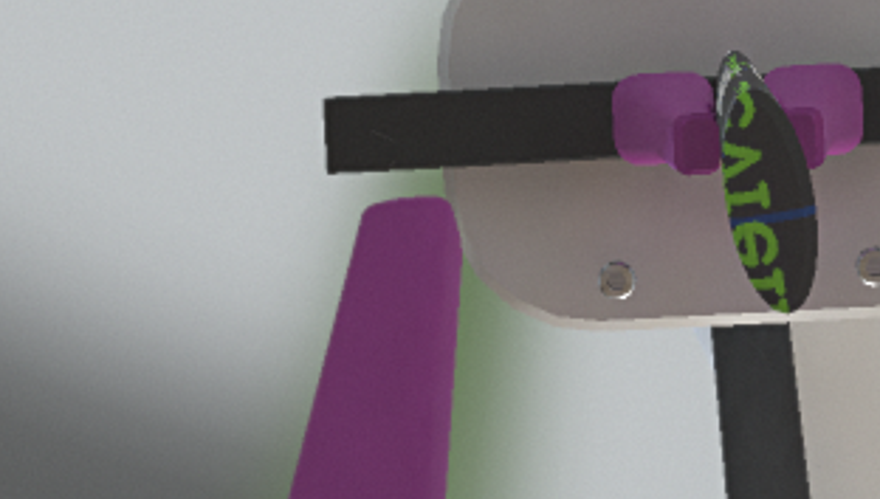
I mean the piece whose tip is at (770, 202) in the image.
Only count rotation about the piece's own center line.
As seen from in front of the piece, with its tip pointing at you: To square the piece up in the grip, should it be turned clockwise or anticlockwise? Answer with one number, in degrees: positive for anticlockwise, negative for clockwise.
-6

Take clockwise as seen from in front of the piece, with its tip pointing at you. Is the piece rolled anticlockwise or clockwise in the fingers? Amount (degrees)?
6° anticlockwise

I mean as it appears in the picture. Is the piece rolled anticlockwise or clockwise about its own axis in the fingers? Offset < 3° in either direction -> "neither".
anticlockwise
